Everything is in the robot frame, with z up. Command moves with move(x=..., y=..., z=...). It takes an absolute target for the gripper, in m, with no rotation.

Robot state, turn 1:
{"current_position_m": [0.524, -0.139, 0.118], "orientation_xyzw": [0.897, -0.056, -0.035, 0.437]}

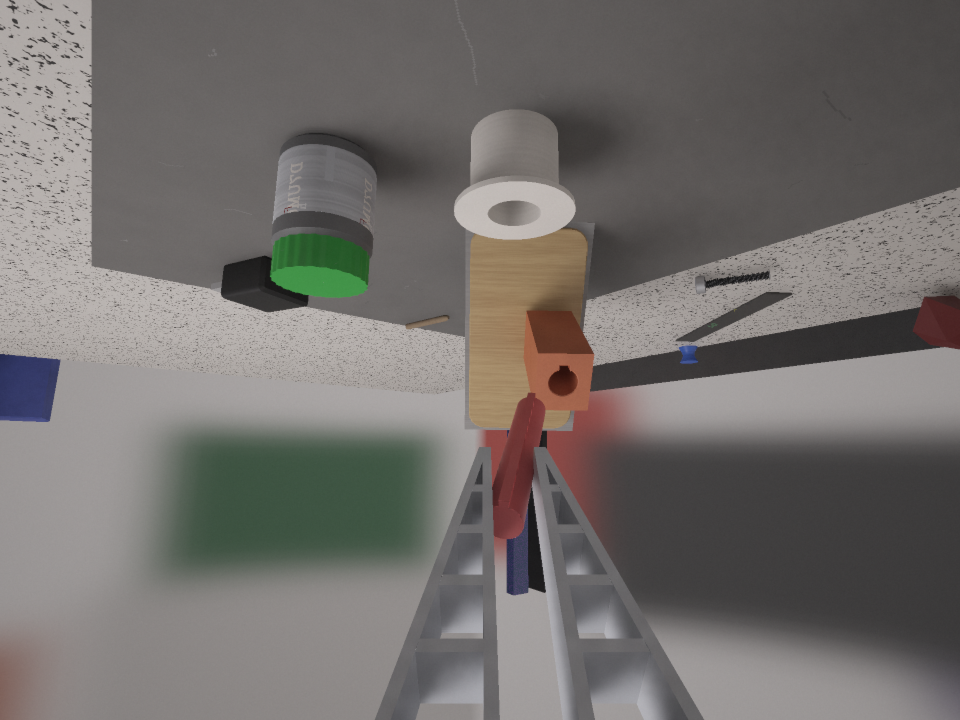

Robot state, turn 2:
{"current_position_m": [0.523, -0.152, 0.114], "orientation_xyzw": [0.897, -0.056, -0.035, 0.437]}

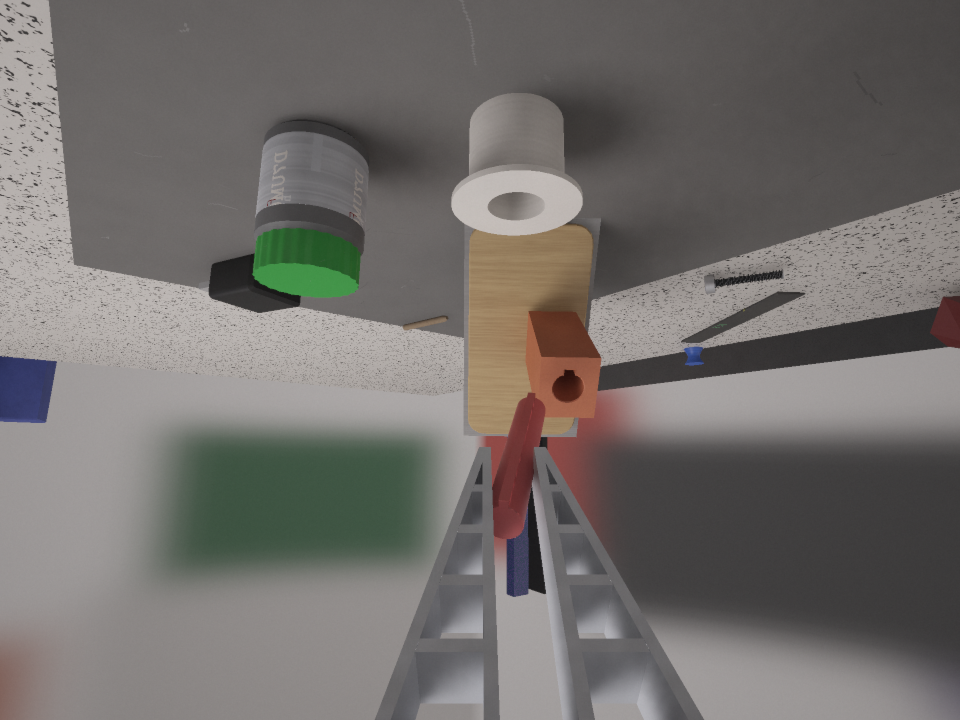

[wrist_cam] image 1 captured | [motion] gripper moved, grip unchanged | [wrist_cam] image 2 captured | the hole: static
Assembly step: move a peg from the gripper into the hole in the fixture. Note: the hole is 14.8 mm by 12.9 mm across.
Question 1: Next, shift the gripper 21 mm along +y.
move(x=0.523, y=-0.131, z=0.114)
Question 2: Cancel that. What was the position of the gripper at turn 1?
[0.524, -0.139, 0.118]
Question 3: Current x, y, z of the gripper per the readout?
[0.523, -0.152, 0.114]
